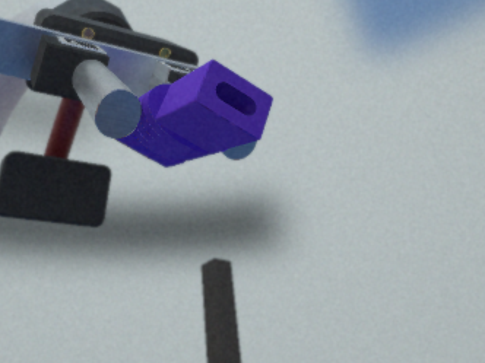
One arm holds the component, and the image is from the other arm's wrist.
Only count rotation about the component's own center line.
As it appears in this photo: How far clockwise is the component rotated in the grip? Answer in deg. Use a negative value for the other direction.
19
